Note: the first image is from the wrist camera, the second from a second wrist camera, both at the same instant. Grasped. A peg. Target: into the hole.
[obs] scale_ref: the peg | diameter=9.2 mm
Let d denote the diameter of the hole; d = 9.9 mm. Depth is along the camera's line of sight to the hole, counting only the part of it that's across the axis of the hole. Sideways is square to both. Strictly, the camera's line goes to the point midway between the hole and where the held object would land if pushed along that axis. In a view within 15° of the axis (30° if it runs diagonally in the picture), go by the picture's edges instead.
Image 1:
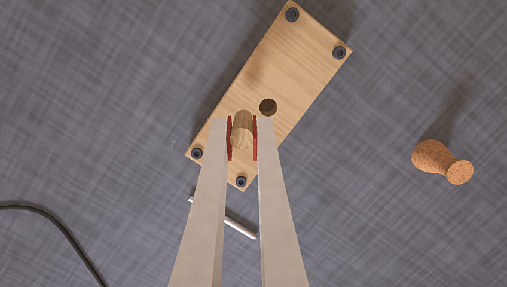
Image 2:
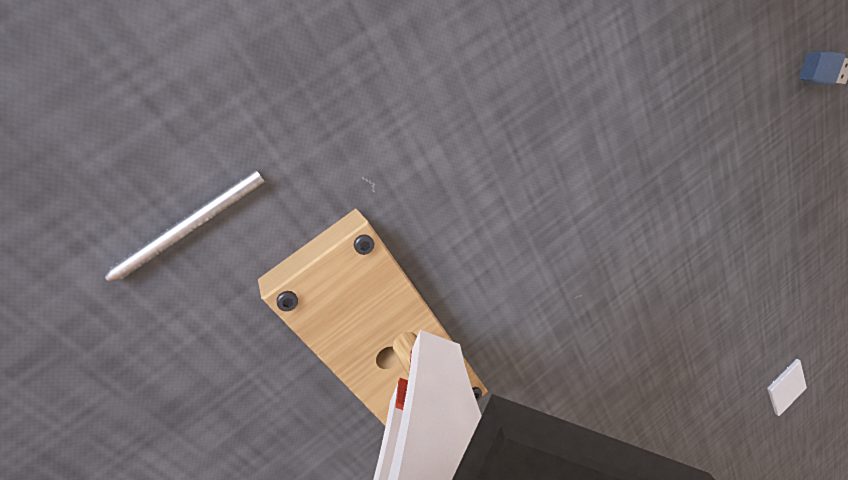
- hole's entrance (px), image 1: (268, 107)
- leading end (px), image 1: (243, 118)
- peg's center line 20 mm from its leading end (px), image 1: (242, 130)
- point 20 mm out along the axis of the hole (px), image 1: (271, 115)
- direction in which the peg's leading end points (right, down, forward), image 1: [-0.01, -0.34, 0.94]
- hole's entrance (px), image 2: (388, 357)
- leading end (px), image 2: (405, 343)
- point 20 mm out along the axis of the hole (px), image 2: (407, 391)
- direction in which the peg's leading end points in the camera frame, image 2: [-0.36, -0.32, 0.87]
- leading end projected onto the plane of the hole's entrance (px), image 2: (393, 325)
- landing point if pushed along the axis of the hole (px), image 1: (243, 113)
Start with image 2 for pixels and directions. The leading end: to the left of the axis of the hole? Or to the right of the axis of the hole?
right
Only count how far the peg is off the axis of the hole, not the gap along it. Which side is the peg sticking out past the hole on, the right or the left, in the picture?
right
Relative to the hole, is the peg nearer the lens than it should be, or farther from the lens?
Nearer
